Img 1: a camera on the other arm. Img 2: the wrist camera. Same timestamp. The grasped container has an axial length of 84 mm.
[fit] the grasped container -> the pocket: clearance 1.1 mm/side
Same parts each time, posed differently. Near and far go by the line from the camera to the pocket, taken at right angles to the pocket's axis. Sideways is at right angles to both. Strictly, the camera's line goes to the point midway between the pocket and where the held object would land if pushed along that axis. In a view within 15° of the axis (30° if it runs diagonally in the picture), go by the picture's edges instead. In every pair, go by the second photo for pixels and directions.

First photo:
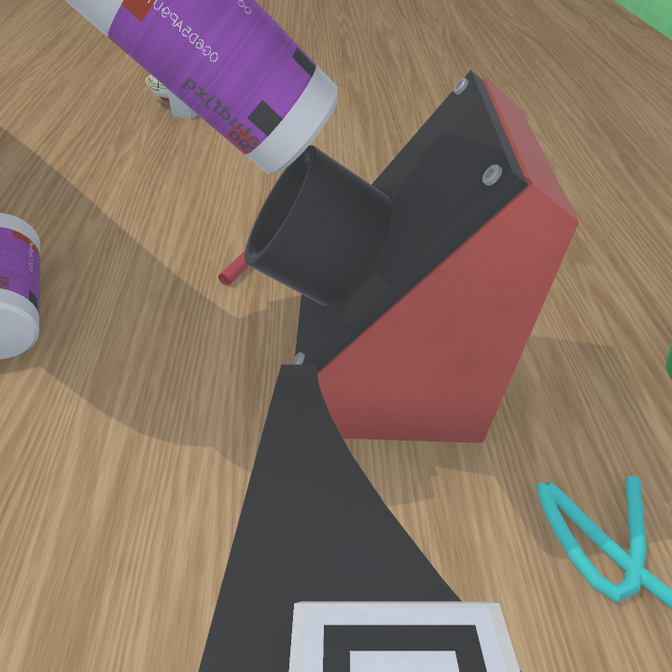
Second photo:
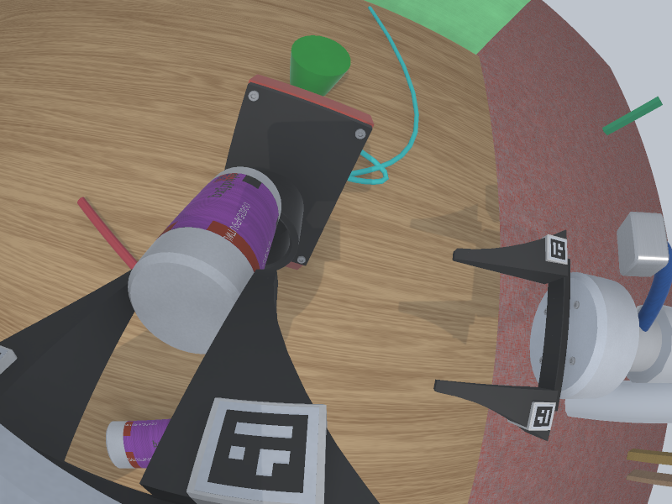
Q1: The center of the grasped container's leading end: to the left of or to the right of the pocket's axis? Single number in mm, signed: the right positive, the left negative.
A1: -12.2
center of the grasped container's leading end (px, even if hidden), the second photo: (243, 203)
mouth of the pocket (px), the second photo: (253, 240)
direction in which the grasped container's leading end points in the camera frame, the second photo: [-0.02, -0.52, 0.85]
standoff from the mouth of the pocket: 5.2 mm

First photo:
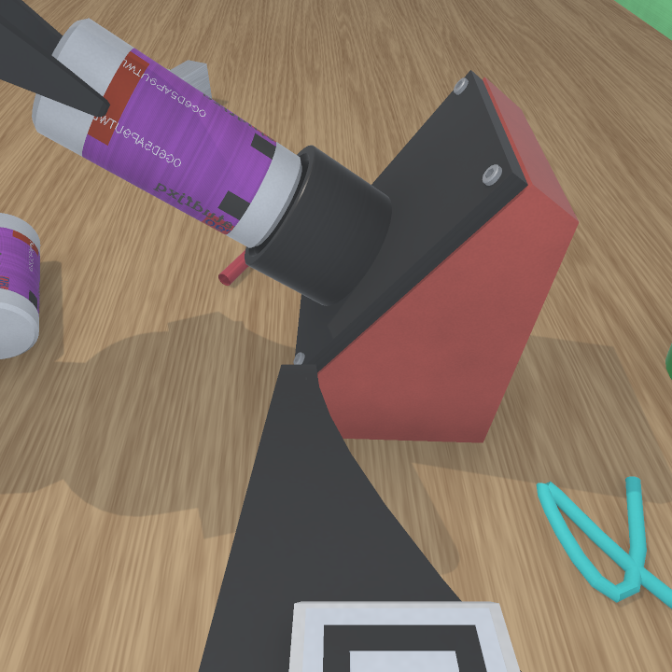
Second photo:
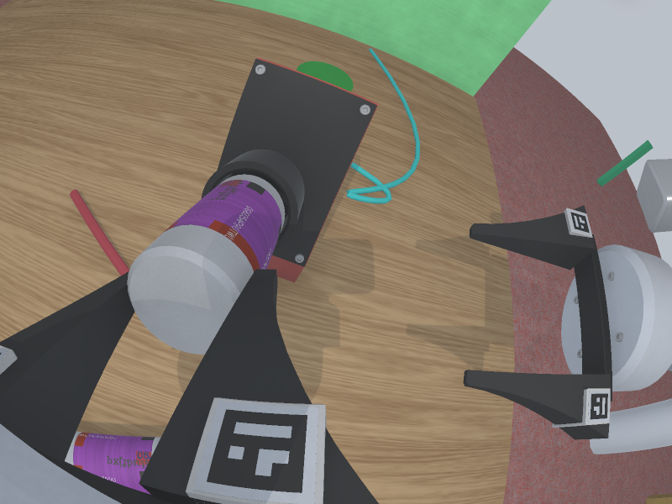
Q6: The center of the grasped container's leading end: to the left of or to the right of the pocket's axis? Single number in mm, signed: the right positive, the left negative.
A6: 0.0
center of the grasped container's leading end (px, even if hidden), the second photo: (247, 211)
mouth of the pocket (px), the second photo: (247, 211)
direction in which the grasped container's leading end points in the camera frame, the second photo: [0.00, -0.46, 0.89]
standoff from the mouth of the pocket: 0.2 mm

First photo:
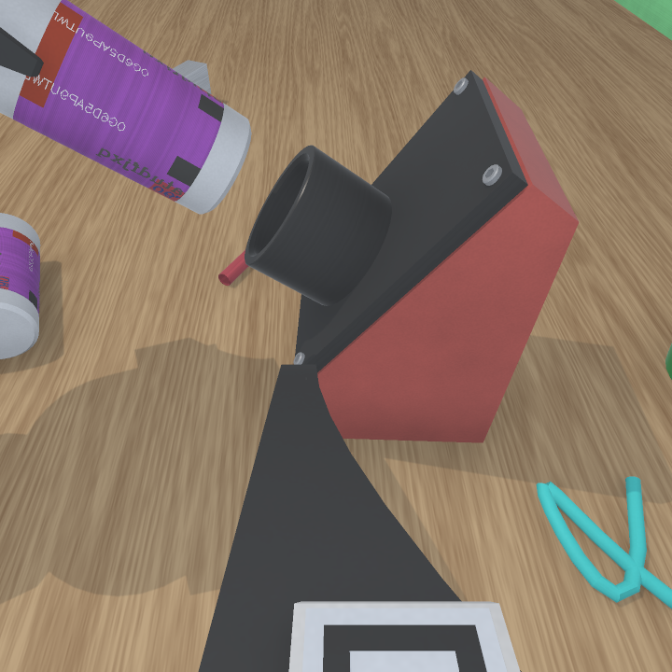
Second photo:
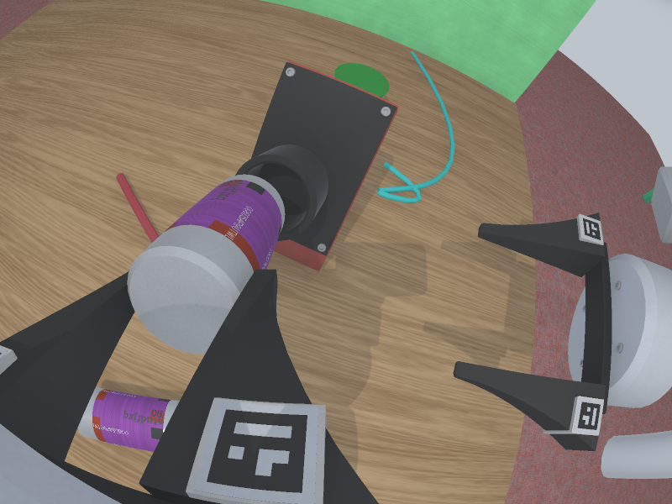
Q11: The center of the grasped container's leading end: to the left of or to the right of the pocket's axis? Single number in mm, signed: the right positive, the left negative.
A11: -5.5
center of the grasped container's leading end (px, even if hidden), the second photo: (247, 211)
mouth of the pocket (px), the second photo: (271, 199)
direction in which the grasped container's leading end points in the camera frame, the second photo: [0.00, -0.46, 0.89]
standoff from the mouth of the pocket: 22.9 mm

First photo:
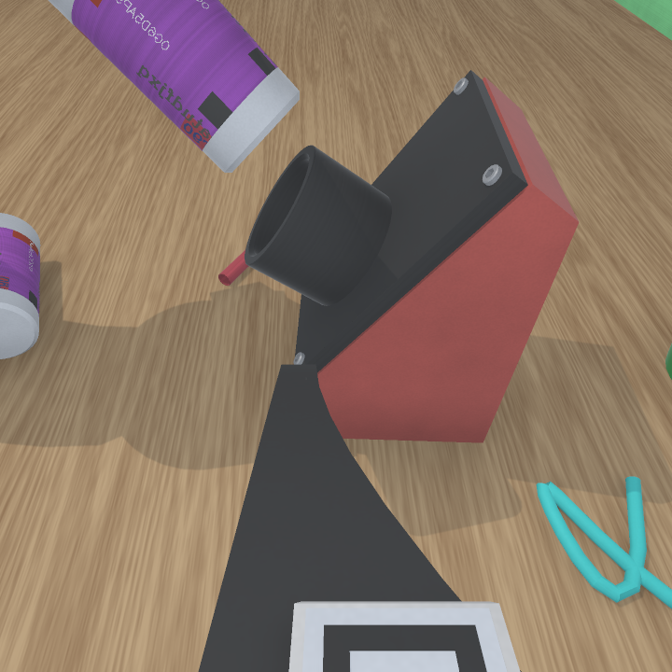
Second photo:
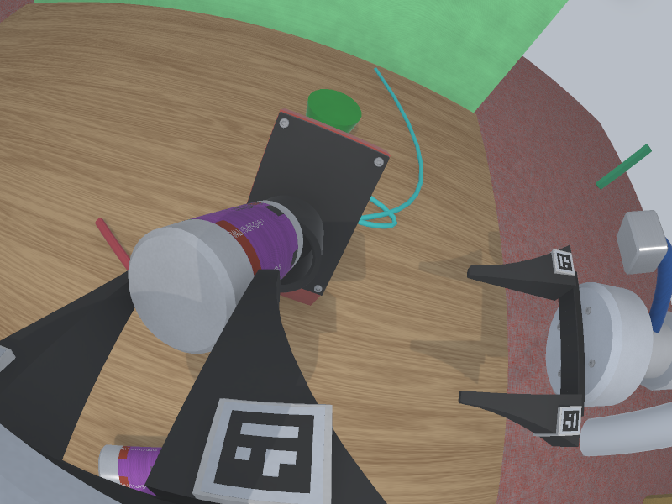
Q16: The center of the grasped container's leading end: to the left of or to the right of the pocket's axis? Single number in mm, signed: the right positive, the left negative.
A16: -9.0
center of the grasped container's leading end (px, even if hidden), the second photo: (266, 238)
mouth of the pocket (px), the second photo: (277, 256)
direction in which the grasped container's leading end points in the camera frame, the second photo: [0.14, -0.24, 0.96]
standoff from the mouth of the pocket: 16.7 mm

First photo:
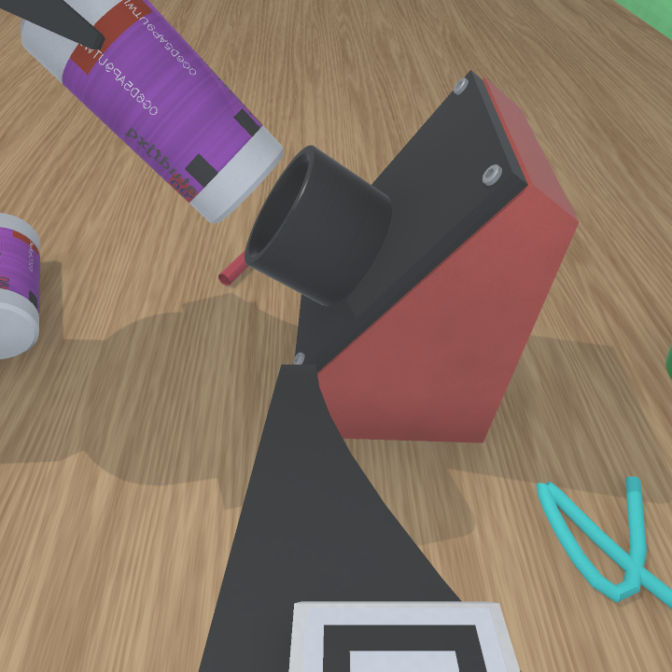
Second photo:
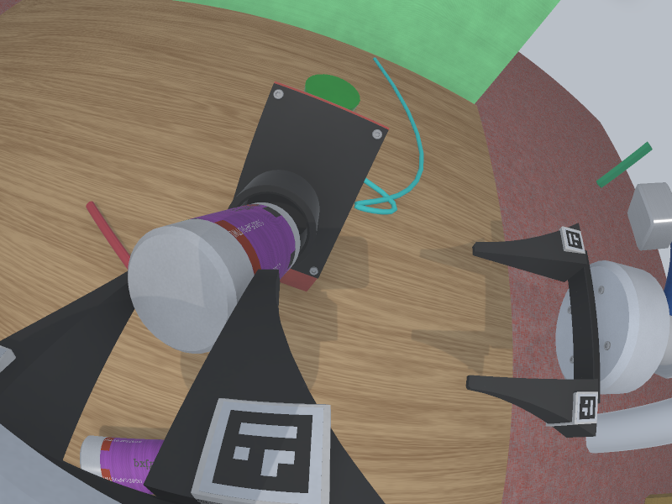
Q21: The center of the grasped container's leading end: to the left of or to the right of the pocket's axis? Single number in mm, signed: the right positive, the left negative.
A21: -0.4
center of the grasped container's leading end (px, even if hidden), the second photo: (263, 240)
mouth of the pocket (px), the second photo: (269, 230)
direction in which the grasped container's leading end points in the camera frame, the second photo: [0.11, -0.23, 0.97]
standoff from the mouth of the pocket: 12.1 mm

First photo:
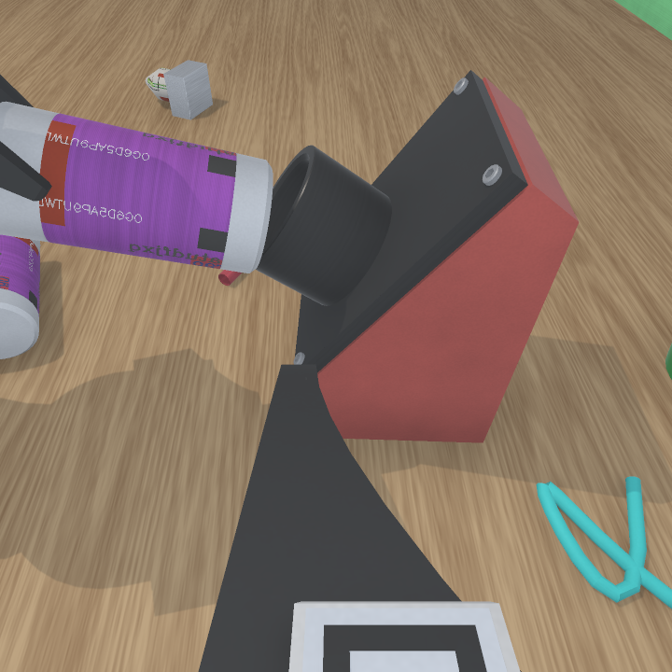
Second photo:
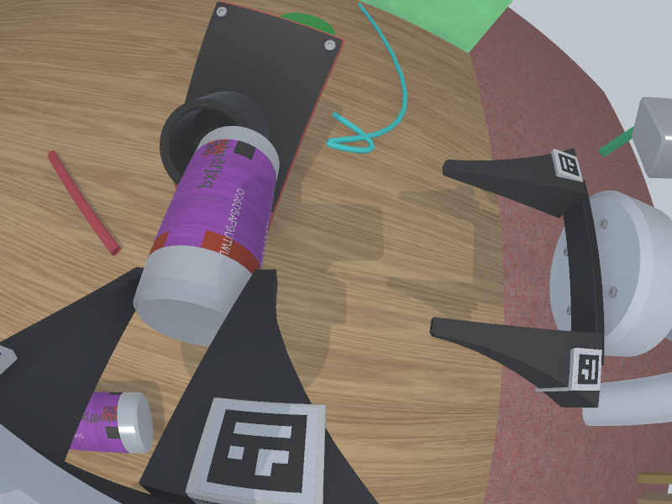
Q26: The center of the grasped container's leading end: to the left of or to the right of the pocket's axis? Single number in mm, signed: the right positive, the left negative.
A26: 19.3
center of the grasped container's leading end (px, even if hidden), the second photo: (237, 159)
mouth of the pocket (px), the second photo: (204, 150)
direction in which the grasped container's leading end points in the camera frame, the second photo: [-0.01, -0.80, 0.60]
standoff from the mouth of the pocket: 6.3 mm
